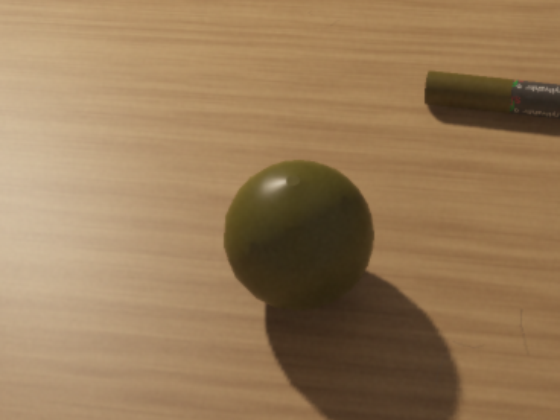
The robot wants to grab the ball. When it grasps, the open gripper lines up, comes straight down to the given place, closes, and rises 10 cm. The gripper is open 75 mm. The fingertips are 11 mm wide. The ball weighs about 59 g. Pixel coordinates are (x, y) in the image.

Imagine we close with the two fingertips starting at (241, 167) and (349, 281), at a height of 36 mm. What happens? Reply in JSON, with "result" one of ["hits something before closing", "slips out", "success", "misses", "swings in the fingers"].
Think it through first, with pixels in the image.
Way in: clear.
The fingers overlap it by 21 mm from their tips.
Width at the pads: 55 mm
Once gripped, the pads press on it about 10° from head-on.
Weight: about 59 g
Center of mass: (299, 234), 1 mm horizontally from the middle of where it's gripped
The pads can hold that.
Answer: {"result": "success"}
